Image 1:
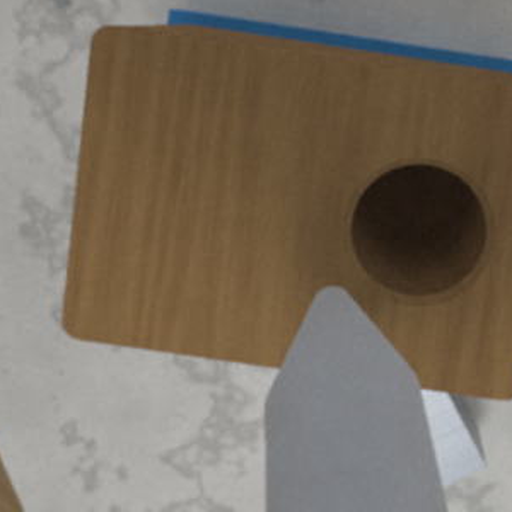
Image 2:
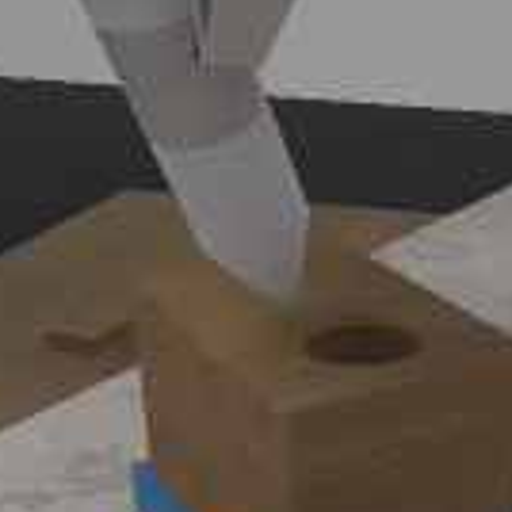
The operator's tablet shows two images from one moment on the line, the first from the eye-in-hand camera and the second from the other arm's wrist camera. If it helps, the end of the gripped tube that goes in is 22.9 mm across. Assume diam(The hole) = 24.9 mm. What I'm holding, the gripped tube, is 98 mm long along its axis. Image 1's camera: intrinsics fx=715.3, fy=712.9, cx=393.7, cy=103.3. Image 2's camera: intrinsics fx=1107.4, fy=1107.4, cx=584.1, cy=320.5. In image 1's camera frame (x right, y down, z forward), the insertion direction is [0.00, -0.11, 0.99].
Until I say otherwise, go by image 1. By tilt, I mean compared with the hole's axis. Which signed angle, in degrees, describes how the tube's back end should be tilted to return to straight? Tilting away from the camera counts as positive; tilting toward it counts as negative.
-24.0°

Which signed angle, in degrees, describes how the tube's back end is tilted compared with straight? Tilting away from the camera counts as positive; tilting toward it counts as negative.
+24.0°

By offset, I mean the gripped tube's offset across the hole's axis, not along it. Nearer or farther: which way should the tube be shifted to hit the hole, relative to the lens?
Nearer

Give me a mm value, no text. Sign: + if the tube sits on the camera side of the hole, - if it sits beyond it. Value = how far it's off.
-10.2

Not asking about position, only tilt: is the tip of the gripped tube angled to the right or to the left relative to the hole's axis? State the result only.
left

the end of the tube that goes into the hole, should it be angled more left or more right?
right
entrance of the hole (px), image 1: (418, 233)
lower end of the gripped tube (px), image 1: (331, 298)
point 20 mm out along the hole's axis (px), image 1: (423, 271)
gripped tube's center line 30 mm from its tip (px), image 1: (350, 461)
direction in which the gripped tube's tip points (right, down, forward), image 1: [-0.16, -0.51, 0.85]
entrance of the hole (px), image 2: (362, 339)
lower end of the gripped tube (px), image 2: (284, 295)
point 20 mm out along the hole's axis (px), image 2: (360, 252)
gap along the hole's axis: 8.1 mm
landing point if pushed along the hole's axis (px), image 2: (286, 329)
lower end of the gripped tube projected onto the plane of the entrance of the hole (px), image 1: (335, 281)
